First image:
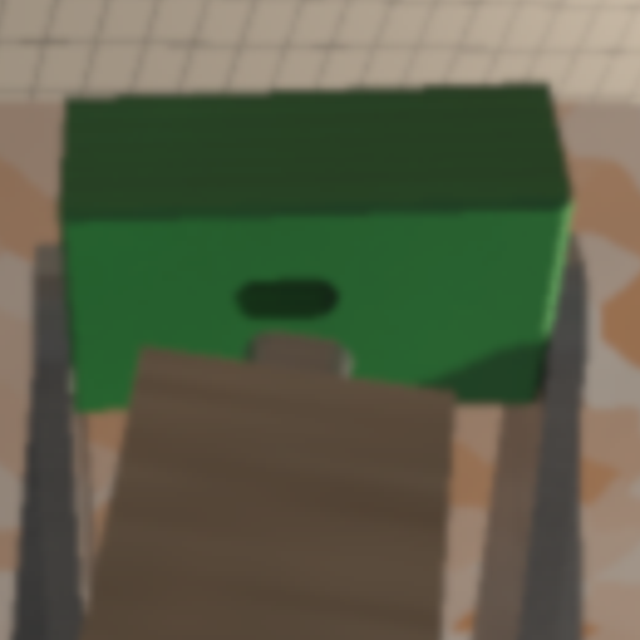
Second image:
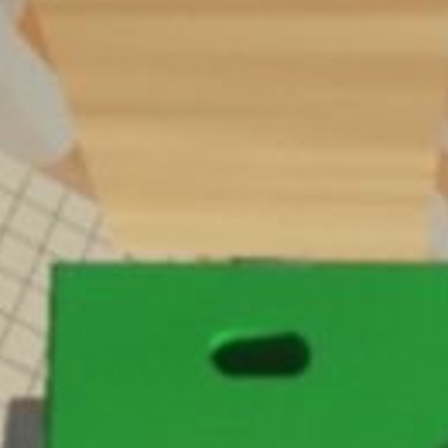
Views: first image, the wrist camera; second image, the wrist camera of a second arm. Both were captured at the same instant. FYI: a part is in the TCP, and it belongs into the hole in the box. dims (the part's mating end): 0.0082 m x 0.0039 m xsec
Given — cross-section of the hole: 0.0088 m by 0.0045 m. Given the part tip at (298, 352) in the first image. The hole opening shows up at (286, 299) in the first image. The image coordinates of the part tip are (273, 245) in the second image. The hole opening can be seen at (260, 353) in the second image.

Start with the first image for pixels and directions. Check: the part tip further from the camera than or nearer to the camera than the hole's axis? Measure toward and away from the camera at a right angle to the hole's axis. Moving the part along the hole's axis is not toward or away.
nearer
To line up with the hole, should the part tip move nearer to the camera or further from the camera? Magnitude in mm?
further, 4.5 mm
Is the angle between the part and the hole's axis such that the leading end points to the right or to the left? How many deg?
right, 8 degrees
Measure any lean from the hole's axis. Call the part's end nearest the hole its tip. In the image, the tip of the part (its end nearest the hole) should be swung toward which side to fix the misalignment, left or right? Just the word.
left
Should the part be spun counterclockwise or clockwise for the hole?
Counterclockwise
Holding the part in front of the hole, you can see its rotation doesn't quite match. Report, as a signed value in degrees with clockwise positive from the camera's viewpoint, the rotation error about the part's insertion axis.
+6 degrees
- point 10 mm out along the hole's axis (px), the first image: (291, 384)
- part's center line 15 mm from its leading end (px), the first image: (278, 497)
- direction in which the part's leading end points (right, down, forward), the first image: [0.18, -0.76, 0.63]
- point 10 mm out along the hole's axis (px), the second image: (270, 302)
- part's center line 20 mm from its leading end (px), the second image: (260, 106)
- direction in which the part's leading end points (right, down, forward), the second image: [0.14, 0.50, 0.86]
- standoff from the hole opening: 11.2 mm
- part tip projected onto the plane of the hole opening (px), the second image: (262, 306)
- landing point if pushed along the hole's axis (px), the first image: (292, 257)
